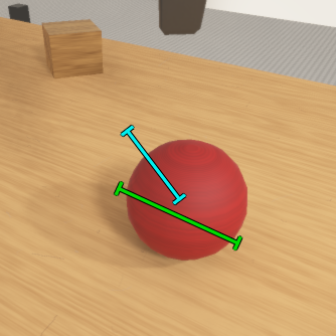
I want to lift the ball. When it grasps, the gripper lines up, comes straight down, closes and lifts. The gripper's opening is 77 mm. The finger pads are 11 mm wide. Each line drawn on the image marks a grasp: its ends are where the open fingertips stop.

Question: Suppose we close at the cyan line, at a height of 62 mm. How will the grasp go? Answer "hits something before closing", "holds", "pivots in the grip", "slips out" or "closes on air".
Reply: slips out
